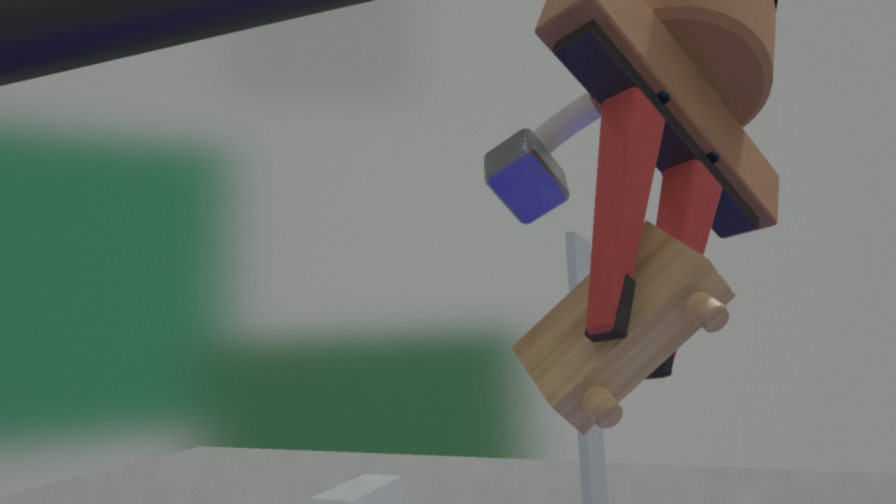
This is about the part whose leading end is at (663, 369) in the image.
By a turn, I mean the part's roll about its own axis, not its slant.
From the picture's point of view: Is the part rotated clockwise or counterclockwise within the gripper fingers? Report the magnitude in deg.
clockwise, 4.6 degrees

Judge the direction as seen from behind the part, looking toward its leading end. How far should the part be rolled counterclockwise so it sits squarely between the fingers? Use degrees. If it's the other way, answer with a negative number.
-4.6

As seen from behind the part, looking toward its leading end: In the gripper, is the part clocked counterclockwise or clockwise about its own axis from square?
counterclockwise

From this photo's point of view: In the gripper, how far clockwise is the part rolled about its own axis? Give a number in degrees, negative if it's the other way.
4.6
